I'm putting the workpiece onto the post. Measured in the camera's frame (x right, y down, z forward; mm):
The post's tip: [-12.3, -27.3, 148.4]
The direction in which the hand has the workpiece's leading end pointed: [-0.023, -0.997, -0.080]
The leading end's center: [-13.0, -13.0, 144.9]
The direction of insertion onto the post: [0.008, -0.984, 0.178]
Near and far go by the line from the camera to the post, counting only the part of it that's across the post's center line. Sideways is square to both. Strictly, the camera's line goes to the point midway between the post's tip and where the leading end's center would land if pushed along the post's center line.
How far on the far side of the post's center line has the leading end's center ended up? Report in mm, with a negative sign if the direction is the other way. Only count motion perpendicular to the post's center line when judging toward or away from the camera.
-1
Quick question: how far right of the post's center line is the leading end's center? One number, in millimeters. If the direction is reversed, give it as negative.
-1
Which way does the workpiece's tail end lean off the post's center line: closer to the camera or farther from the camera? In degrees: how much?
Farther, 15°
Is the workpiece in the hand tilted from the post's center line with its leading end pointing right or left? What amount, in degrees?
Left, 3°
